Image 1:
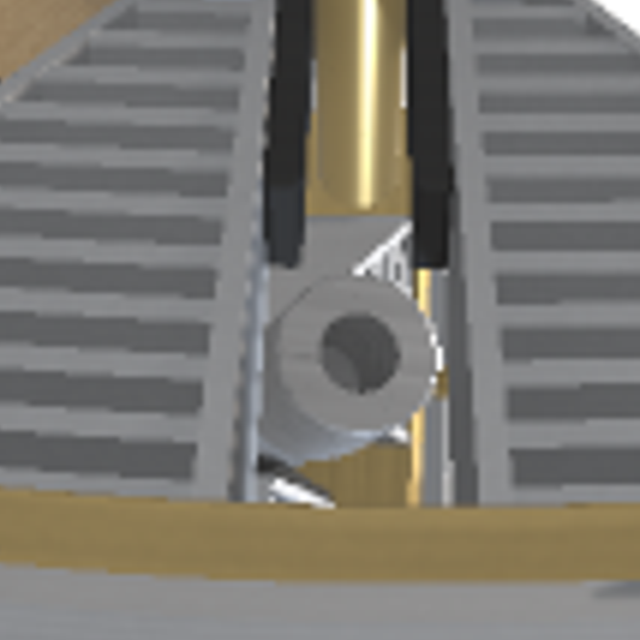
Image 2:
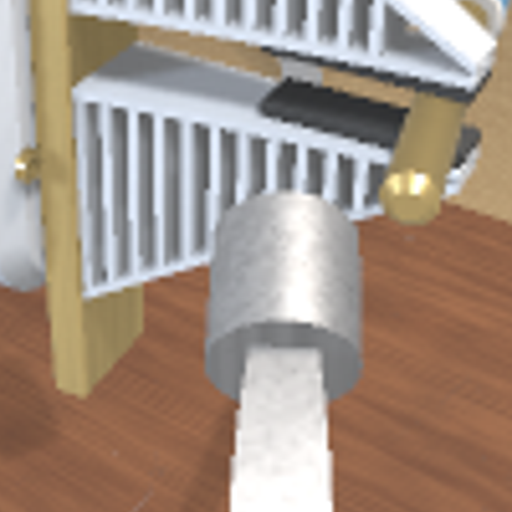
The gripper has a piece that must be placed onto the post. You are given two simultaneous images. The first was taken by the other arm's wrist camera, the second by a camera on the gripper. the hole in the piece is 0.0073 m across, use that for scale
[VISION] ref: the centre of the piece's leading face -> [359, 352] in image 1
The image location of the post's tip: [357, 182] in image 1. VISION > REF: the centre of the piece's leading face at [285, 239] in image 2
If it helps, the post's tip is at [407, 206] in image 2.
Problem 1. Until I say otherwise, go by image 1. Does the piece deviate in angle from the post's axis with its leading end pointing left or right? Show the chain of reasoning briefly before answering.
Leading end at [359, 352]
30 mm back along its center line: [280, 410]
If it were straight, that would be at [356, 478]
The difference has a component of 77.6 px left
At about 9.57 px/mm, that's 77.6 / 9.57 = 8.1 mm
Its tail end leans asin(8.1 / 30) = 16° that way, so its leading end points right
Final answer: right
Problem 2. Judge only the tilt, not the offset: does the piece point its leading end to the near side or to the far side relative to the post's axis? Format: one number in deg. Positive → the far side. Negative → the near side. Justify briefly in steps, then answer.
Leading end at [359, 352]
30 mm back along its center line: [280, 410]
If it were straight, that would be at [356, 478]
The difference has a component of 58.3 px to the far side
At about 8.56 px/mm, that's 58.3 / 8.56 = 6.8 mm
Its tail end leans asin(6.8 / 30) = 13° that way, so its leading end points to the near side
Final answer: -13
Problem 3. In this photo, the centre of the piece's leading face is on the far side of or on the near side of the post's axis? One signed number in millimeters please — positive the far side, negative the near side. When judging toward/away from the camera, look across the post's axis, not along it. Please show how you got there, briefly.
Image 1: leading end at [359, 352], post at [357, 182]
Image 2: leading end at [285, 239], post at [407, 206]
Let g be the gap along the axis, d the offset away from image 1's camera, and s the offset to the right in image 1
s ≈ 0.4 mm
In image 1 it looks 15.0 mm out along the axis: 0.55 g - 0.84 d = 15.0
In image 2 it looks -10.7 mm across the axis (right is positive): 0.99 d - 0.15 s = -10.7
Solving: g = 10.9 mm, d = -10.7 mm
Final answer: -10.7
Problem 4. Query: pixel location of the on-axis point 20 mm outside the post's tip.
[355, 295]
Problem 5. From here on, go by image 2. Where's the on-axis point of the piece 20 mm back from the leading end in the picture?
[282, 406]
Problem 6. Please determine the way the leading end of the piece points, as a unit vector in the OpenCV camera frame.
[0.01, -0.86, 0.50]
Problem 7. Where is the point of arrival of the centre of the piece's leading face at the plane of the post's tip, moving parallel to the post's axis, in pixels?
[310, 185]
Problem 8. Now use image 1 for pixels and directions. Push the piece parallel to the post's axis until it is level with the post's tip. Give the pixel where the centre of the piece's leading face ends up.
[360, 292]
